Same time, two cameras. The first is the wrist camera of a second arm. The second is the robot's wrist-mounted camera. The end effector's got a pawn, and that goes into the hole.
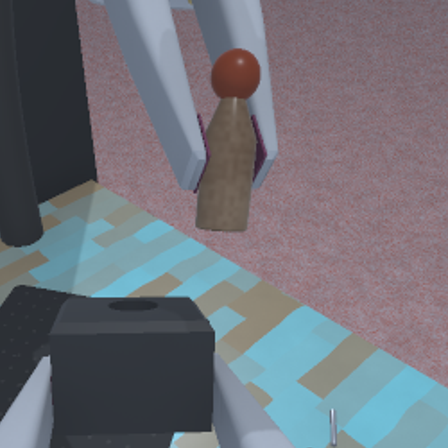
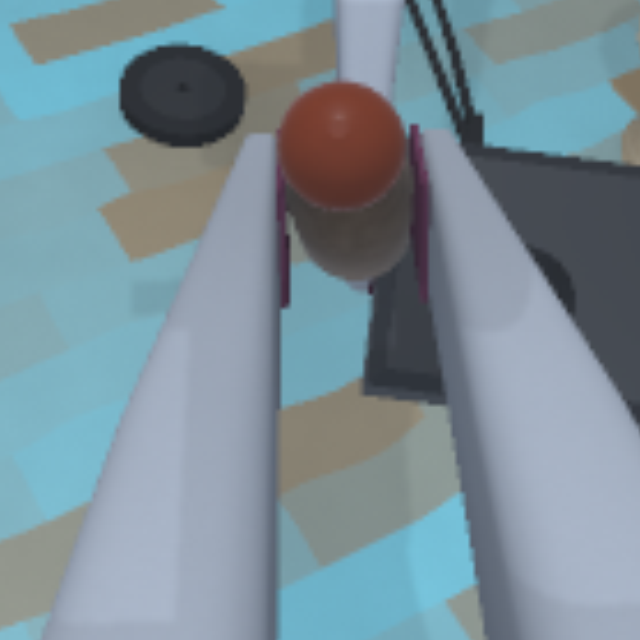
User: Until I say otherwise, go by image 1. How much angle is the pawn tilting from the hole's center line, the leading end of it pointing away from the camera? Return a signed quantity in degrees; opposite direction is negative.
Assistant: 1
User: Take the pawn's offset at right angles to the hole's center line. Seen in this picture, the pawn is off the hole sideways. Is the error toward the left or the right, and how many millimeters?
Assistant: Toward the right, 25 mm
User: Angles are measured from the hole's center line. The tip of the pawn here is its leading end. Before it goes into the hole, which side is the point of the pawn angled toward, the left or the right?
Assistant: It's angled toward the left.
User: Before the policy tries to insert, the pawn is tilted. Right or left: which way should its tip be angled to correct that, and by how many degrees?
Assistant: Right, 4 degrees
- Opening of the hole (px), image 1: (133, 305)
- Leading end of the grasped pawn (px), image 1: (220, 229)
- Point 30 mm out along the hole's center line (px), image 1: (132, 203)
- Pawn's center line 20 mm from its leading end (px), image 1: (227, 155)
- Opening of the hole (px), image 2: (521, 298)
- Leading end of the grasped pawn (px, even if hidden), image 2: (355, 224)
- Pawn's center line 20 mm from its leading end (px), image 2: (349, 189)
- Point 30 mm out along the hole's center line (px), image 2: (555, 270)
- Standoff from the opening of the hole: 23 mm
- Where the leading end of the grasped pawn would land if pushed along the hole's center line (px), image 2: (351, 250)
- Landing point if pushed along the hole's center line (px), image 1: (218, 306)
